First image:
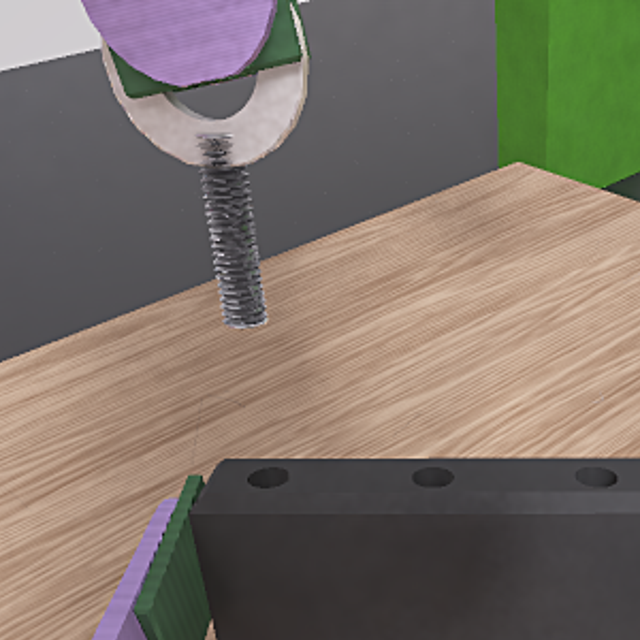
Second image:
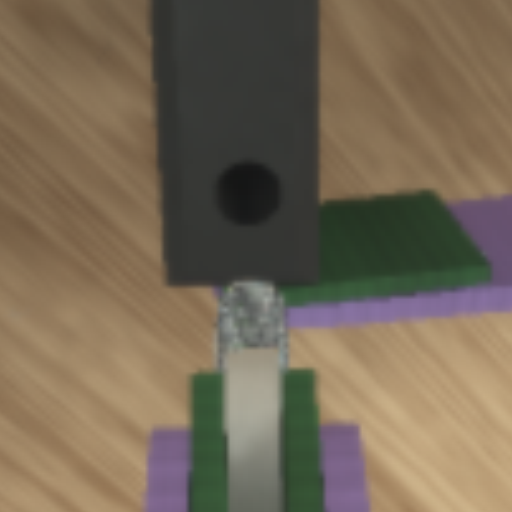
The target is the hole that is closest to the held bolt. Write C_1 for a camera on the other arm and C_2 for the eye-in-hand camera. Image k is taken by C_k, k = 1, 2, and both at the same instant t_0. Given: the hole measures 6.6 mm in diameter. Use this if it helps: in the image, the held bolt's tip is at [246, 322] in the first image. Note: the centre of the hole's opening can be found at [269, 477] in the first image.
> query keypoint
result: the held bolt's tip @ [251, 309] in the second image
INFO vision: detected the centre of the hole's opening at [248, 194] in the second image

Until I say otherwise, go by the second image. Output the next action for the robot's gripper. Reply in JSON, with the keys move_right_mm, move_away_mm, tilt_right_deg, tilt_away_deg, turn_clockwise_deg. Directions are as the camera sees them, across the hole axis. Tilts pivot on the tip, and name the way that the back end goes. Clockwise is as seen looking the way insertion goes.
{"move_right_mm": 0.0, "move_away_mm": 0.0, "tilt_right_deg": 0, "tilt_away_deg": 0, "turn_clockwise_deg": 0}
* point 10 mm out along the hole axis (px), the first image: [260, 418]
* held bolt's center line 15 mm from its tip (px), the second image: [253, 399]
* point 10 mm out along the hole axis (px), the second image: [249, 238]
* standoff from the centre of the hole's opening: 24 mm
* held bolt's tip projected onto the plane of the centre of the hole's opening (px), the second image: [248, 194]
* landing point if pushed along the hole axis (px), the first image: [269, 477]
